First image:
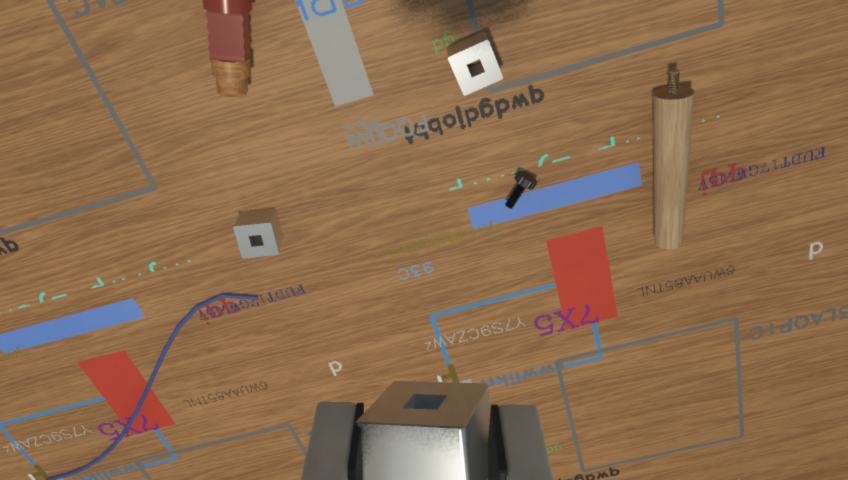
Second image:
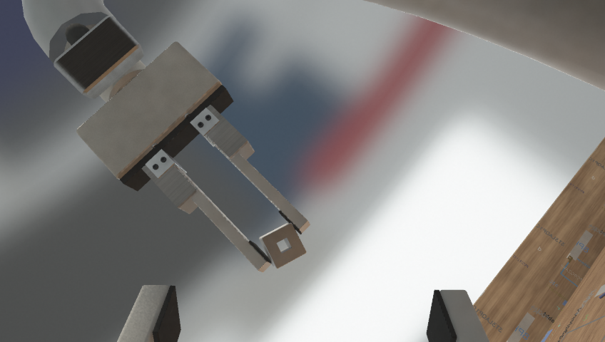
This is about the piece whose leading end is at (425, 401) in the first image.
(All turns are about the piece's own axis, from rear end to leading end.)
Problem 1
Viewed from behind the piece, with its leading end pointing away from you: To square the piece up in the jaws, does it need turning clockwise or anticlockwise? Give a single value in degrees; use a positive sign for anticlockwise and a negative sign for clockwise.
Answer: -18

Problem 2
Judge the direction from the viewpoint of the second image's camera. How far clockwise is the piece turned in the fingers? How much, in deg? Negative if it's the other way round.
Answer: +18

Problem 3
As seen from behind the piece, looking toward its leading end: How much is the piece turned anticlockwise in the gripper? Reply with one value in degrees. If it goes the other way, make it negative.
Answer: +18

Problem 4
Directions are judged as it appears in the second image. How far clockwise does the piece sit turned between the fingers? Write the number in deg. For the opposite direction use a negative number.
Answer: +18

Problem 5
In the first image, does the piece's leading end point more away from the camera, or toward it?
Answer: Toward
